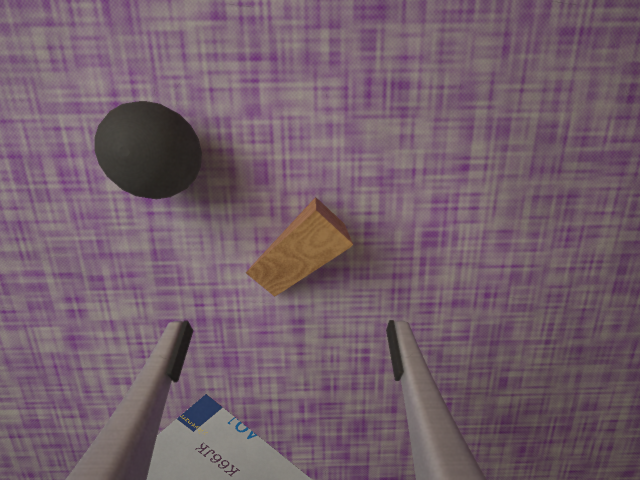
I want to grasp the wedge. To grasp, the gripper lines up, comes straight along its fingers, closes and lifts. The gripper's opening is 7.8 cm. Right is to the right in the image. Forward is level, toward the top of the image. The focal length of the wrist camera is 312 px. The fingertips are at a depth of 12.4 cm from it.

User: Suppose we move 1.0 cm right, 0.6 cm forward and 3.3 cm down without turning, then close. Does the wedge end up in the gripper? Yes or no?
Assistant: No

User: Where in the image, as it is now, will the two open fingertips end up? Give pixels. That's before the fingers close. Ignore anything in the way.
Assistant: (235, 279) and (393, 279)
